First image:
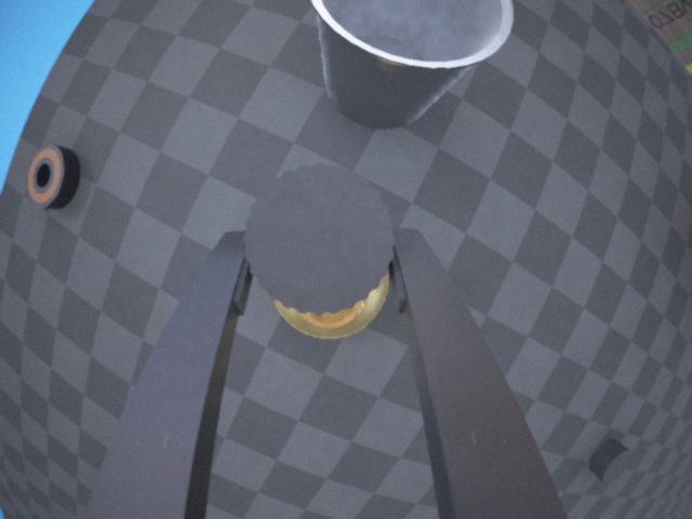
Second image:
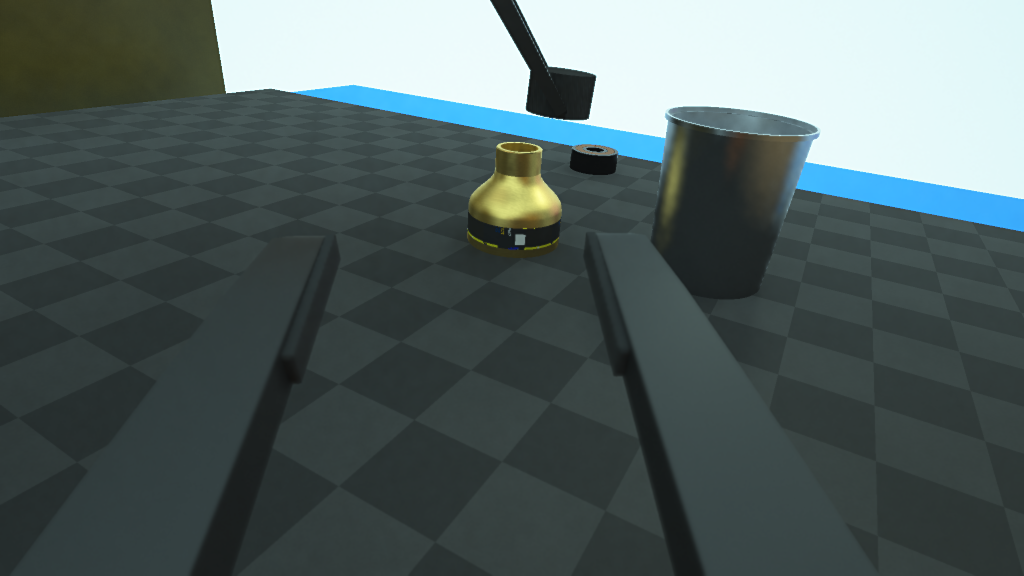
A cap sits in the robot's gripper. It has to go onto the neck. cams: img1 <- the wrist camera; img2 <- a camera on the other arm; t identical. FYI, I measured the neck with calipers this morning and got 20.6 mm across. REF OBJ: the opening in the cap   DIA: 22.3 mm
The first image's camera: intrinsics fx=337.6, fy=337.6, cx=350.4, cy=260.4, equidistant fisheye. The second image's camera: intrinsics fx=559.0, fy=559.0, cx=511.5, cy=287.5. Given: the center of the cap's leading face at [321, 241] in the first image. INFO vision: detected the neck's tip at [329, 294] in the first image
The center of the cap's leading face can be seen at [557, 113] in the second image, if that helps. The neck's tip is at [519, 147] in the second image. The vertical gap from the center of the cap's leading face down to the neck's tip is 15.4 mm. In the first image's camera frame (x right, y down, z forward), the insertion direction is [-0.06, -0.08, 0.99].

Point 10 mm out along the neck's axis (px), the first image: [329, 301]
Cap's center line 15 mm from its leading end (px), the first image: [319, 239]
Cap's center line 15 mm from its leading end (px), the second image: [562, 77]
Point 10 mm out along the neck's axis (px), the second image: [521, 124]
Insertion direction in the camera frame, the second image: [-0.07, 0.89, 0.46]
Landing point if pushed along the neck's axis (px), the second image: [553, 149]
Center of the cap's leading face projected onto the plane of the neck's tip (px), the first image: [323, 240]
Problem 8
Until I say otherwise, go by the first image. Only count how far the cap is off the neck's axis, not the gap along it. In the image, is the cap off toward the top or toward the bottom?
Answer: Top
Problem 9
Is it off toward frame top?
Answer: Yes
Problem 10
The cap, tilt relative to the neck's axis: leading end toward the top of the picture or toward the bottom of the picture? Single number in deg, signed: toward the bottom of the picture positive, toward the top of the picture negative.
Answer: 3
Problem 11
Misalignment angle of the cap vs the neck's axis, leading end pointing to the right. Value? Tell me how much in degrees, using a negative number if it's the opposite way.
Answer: 1
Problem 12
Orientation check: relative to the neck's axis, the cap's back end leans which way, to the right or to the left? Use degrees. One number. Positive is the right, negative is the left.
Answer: -1
